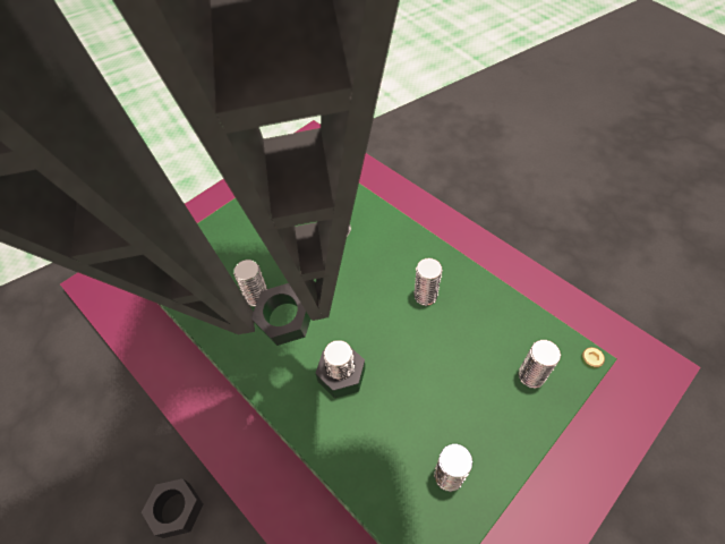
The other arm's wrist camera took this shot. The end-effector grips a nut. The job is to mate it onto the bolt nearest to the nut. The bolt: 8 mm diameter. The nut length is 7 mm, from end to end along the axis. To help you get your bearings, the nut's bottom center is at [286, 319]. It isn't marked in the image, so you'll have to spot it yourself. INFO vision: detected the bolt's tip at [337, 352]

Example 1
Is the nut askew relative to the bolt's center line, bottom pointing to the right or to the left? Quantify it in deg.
5 degrees right
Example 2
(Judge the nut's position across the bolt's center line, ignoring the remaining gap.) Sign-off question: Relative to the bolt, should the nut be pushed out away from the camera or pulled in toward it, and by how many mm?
In toward the camera, 7.0 mm
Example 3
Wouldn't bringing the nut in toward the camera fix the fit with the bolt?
Yes
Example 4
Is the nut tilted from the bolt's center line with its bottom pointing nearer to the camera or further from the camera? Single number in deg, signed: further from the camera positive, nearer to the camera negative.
+8
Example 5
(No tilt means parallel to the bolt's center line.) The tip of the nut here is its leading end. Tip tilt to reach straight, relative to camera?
8° toward the camera.
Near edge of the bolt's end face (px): [341, 365]
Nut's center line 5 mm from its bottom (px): [281, 312]
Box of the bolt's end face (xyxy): [324, 340, 351, 365]
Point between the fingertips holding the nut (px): [282, 316]
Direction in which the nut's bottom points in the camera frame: [0.08, 0.43, 0.90]
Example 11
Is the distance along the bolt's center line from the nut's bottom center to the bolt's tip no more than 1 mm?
No
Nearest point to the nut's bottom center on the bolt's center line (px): [334, 331]
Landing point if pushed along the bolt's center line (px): [293, 341]
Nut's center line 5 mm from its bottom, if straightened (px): [283, 309]
